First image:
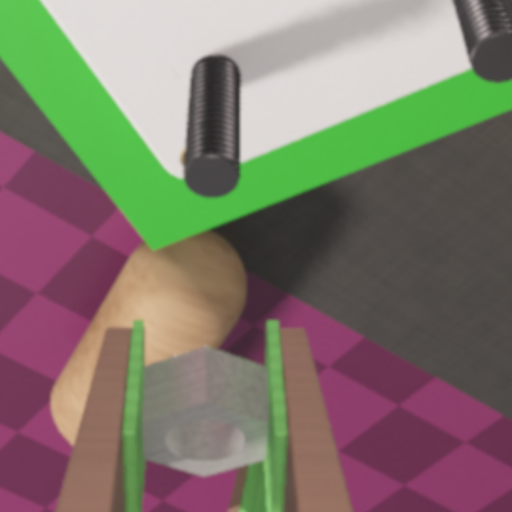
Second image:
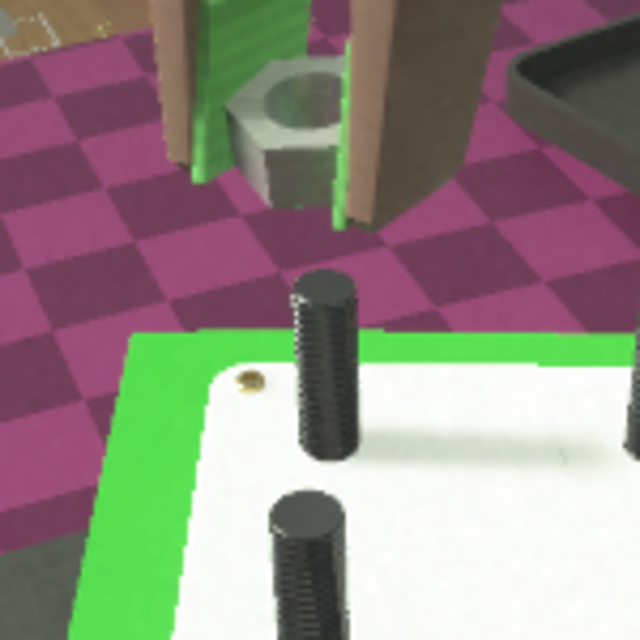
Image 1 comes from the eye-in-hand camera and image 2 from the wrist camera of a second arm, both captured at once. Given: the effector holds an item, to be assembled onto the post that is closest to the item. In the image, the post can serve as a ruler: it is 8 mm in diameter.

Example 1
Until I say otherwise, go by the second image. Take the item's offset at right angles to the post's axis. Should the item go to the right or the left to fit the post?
It should go to the left.
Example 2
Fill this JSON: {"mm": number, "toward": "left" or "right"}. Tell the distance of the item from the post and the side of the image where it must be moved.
{"mm": 2.5, "toward": "left"}
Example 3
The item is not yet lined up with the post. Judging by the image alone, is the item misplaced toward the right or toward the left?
Toward the right
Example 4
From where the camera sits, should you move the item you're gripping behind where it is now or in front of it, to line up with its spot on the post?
In front
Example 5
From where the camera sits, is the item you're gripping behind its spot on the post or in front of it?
Behind
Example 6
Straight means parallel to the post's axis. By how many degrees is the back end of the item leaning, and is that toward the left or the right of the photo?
3.3°, toward the left.
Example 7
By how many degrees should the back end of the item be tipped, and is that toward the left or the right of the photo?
3.3°, toward the right.
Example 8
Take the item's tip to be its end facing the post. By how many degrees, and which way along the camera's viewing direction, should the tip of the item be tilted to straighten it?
7.7° toward the camera
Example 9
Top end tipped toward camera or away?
toward
